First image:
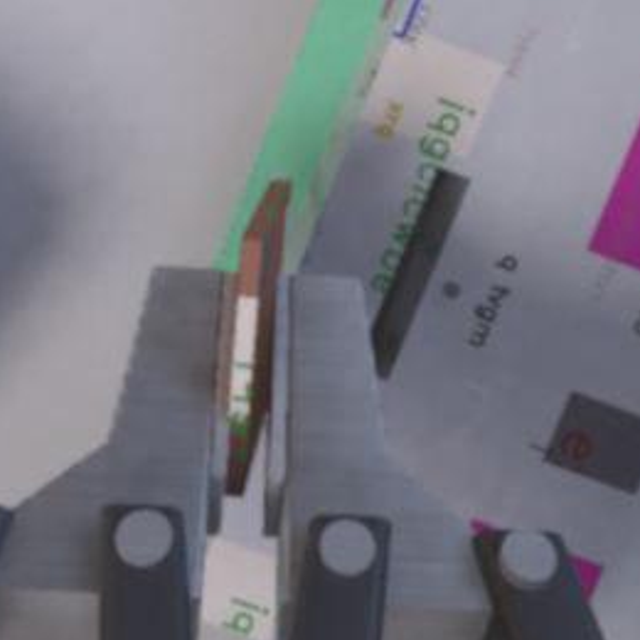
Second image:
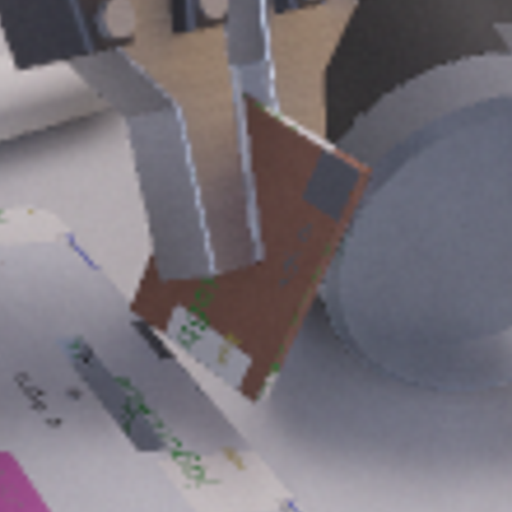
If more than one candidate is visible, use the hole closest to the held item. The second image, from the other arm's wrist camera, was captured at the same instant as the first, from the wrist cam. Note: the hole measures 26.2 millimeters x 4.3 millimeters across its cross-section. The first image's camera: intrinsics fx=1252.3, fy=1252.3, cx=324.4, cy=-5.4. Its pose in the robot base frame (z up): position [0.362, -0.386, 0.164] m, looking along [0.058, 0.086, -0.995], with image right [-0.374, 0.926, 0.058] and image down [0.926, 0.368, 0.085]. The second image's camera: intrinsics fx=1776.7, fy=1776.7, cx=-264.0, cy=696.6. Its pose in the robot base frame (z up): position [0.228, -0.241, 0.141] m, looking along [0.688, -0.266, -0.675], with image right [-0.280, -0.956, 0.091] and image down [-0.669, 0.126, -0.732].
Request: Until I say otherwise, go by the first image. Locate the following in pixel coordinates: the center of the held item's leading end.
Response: [275, 275]

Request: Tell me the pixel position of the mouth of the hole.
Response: [412, 274]

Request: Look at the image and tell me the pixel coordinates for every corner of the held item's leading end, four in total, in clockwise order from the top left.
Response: [274, 172], [292, 174], [275, 377], [258, 375]

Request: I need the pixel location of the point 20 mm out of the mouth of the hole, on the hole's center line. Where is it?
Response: [437, 335]

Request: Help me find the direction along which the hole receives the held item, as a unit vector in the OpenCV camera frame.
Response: [-0.06, -0.09, 0.99]

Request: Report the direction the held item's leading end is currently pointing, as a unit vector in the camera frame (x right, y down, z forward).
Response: [0.05, -0.04, 1.00]

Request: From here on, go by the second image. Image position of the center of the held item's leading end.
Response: [195, 354]

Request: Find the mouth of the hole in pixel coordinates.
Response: [108, 392]

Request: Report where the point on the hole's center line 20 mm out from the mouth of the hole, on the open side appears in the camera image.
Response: [147, 250]

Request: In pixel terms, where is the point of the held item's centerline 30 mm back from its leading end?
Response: [286, 140]

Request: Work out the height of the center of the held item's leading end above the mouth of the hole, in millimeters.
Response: 0.7 mm

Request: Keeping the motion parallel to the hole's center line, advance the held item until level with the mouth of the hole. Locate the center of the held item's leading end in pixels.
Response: [193, 359]

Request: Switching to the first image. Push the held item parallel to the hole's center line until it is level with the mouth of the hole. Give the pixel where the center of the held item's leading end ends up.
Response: [275, 273]

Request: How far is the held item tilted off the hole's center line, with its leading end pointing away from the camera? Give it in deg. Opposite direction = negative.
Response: +4

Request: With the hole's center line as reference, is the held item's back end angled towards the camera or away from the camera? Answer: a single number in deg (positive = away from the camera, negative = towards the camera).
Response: -4

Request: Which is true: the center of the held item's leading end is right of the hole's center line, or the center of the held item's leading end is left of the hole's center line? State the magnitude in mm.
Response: left, 15.6 mm

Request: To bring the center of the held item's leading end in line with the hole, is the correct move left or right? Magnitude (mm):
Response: right, 15.6 mm

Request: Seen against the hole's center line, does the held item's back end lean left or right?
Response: left

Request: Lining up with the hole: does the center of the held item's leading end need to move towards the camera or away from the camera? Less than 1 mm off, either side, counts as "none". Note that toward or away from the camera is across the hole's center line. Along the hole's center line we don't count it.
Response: away

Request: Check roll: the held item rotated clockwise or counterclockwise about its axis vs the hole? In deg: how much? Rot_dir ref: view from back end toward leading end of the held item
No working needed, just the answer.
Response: counterclockwise, 17°

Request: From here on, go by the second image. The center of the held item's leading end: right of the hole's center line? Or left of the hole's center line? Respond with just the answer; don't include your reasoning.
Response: right

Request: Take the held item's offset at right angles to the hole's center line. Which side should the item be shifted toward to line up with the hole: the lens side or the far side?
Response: the lens side
